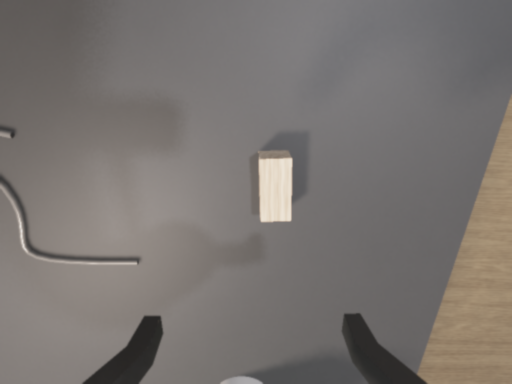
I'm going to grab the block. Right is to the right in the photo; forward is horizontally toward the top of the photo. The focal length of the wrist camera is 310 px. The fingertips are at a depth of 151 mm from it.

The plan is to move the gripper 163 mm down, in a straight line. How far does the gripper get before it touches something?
About 149 mm

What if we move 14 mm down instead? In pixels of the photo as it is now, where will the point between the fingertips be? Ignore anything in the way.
(252, 304)

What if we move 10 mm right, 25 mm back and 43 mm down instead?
(268, 302)

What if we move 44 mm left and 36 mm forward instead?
(154, 261)

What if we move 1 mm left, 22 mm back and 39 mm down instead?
(251, 303)
